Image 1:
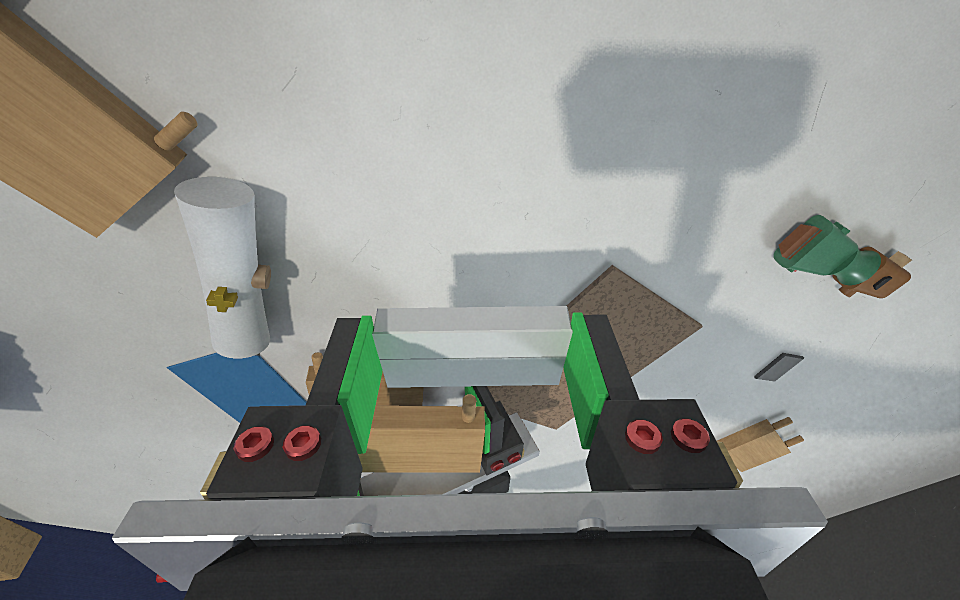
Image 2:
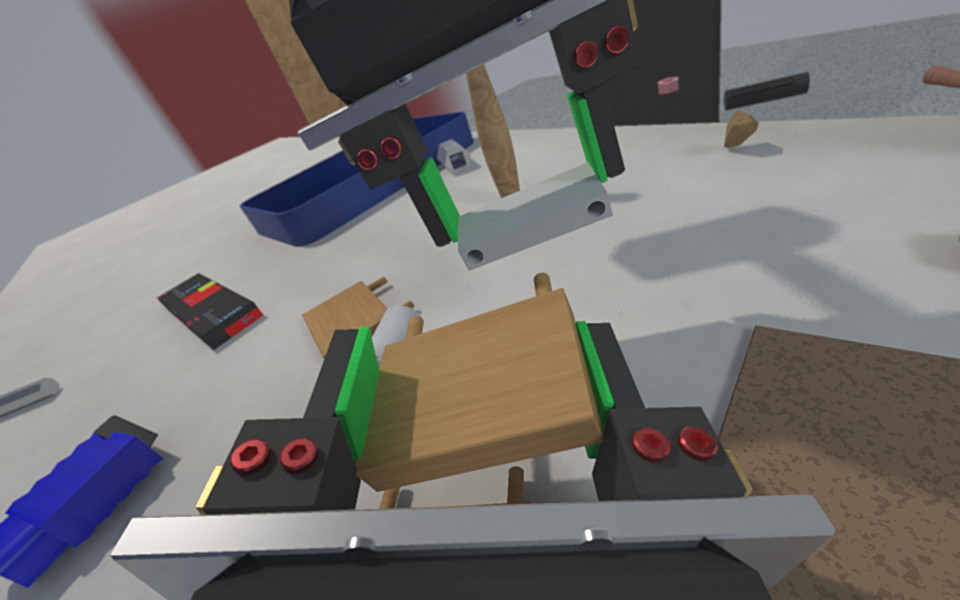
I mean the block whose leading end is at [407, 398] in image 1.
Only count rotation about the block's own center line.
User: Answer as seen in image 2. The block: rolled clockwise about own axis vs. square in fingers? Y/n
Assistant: No
